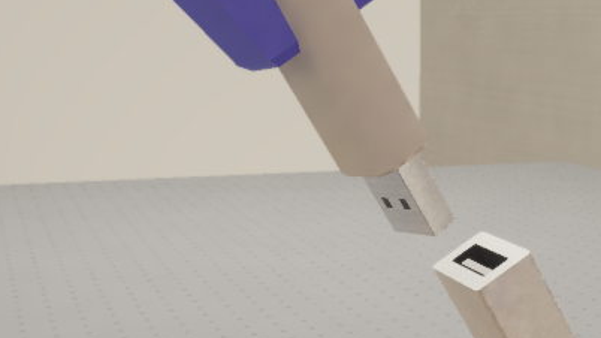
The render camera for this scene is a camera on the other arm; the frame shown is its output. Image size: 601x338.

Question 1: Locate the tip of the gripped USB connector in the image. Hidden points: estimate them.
[424, 226]
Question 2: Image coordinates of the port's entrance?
[479, 259]
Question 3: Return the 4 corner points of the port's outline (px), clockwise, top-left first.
[451, 260], [475, 243], [509, 258], [483, 277]
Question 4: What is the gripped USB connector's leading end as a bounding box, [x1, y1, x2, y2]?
[394, 215, 456, 237]
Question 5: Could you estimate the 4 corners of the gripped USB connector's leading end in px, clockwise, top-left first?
[394, 232], [415, 215], [456, 219], [435, 237]
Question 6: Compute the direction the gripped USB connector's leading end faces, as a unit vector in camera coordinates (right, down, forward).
[0.46, 0.75, 0.47]
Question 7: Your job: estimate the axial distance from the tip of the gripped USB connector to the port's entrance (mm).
10.0 mm
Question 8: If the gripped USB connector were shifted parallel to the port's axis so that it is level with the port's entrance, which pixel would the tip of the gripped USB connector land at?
[455, 278]
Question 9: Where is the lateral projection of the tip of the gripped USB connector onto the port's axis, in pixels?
[450, 206]
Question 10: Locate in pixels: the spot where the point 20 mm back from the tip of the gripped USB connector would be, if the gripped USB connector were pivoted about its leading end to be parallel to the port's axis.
[358, 110]
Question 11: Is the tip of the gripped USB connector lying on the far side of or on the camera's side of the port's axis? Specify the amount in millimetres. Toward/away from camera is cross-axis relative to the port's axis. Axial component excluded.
Camera's side, 1.8 mm
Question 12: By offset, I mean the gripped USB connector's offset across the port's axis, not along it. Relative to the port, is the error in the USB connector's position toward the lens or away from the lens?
Toward the lens
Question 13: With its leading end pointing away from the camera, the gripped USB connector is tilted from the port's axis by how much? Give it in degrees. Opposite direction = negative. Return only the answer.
0
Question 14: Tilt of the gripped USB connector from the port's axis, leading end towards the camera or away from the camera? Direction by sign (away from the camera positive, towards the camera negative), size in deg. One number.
0
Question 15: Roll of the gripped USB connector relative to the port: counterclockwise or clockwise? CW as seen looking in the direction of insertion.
Counterclockwise
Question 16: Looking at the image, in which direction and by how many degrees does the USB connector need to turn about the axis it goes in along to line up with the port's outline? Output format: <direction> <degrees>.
clockwise 11
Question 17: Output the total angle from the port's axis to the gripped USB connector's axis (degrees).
0°
